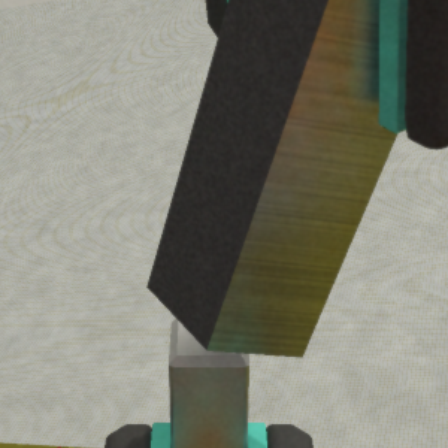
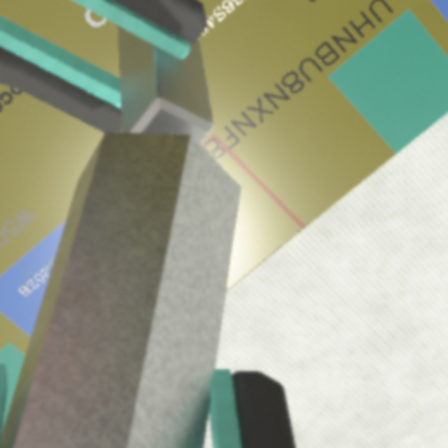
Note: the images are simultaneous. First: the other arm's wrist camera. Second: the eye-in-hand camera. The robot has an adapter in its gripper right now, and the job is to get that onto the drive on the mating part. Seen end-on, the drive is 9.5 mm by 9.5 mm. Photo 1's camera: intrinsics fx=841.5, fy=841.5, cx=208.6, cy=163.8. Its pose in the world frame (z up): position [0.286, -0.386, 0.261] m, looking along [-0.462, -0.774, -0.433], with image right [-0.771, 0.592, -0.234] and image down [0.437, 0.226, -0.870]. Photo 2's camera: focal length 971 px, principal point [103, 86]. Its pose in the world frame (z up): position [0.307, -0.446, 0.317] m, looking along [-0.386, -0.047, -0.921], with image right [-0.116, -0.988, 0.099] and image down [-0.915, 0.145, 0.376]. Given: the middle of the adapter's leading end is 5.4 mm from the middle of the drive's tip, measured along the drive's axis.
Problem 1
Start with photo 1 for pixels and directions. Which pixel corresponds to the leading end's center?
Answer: [237, 297]
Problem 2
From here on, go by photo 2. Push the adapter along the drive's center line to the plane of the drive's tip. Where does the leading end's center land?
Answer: [156, 156]
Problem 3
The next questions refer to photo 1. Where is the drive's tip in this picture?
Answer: [209, 335]
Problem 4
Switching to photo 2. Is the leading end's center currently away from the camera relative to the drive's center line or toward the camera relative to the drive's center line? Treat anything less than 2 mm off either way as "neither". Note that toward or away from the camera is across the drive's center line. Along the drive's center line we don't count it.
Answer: Away
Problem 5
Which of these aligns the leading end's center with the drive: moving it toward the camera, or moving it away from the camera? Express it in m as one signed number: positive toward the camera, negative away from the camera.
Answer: 0.0028
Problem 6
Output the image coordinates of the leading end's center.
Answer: [158, 181]
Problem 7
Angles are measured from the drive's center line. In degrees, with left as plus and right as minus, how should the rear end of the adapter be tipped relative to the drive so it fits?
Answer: -14°
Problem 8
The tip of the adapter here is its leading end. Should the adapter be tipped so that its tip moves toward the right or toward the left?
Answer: Its tip should move toward the left.
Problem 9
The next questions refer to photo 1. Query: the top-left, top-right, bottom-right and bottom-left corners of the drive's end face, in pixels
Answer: [177, 317], [240, 317], [242, 356], [175, 356]
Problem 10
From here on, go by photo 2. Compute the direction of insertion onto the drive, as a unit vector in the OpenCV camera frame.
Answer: [-0.01, -0.57, 0.82]
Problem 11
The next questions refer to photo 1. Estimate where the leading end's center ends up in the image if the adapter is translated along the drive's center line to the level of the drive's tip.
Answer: [236, 335]
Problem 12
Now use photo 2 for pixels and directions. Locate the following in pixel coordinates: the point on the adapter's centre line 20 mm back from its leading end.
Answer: [129, 308]
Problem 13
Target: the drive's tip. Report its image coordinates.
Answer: [168, 139]
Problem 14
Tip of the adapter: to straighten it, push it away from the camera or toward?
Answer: Away
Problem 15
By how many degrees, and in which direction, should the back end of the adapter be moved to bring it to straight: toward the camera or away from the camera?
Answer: 8°, toward the camera
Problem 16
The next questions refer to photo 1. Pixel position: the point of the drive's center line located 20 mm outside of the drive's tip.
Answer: [209, 187]
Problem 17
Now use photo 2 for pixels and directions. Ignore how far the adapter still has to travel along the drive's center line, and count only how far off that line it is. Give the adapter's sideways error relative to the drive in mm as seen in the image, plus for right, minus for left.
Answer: -1.9 mm
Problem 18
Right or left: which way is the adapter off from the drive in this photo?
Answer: It's off to the left.
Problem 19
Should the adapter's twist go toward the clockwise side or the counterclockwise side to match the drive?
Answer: clockwise
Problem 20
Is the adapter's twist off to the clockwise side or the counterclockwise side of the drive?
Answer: counterclockwise
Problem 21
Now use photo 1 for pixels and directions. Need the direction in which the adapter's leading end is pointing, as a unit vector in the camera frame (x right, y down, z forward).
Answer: [-0.25, 0.84, 0.49]
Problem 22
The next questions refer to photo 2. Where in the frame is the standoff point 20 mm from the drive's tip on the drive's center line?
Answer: [179, 242]
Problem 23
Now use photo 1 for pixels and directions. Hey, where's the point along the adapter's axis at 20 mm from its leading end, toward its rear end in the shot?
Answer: [288, 155]
